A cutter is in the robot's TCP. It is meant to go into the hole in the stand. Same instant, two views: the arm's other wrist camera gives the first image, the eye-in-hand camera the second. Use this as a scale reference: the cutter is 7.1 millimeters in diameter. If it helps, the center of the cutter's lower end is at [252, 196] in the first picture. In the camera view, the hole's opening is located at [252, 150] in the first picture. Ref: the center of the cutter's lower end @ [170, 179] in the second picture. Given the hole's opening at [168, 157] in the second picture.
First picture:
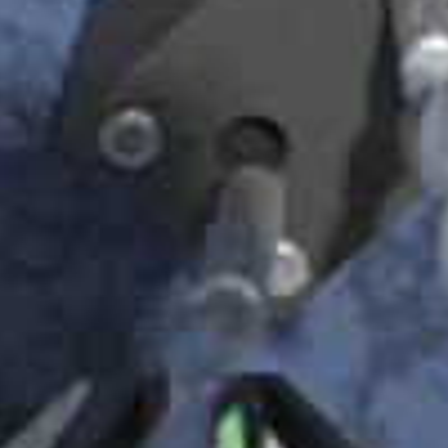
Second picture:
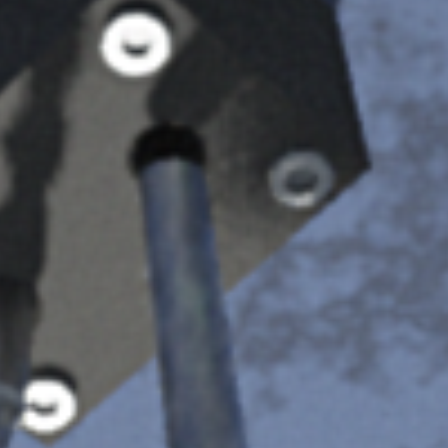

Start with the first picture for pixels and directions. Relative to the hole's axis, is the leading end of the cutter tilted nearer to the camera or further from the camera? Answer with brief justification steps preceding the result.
If it were straight, the cutter would be seen about 30° from end-on
It's seen about 15° from end-on
Its back end leans 30 - 15 = 15° nearer to the camera, so its leading end points further from the camera
Answer: further

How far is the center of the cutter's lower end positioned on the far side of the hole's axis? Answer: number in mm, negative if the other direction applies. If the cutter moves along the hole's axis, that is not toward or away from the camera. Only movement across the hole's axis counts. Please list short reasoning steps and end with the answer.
The first picture: leading end at [252, 196], hole at [252, 150]
The second picture: leading end at [170, 179], hole at [168, 157]
Let g be the gap along the axis, d the offset away from the first picture's camera, and s the offset to the right in the first picture
s ≈ -0.1 mm
In the first picture it looks 4.9 mm out along the axis: 0.48 g + 0.88 d = 4.9
In the second picture it looks 2.2 mm out along the axis: 0.52 g - 0.85 d = 2.2
Solving: g = 7.0 mm, d = 1.7 mm
Answer: 1.7

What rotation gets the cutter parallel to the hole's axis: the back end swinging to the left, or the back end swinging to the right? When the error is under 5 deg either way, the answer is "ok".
ok
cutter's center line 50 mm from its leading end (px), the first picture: [217, 355]
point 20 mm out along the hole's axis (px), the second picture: [173, 266]
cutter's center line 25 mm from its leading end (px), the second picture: [197, 378]
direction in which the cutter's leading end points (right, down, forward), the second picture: [-0.14, -0.68, 0.72]
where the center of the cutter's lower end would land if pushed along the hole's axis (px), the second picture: [169, 143]
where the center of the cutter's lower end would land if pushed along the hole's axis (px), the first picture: [252, 163]

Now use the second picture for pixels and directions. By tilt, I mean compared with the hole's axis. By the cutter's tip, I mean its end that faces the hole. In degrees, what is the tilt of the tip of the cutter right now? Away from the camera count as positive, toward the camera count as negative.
-15°

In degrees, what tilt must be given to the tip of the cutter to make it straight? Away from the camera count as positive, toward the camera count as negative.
+15°
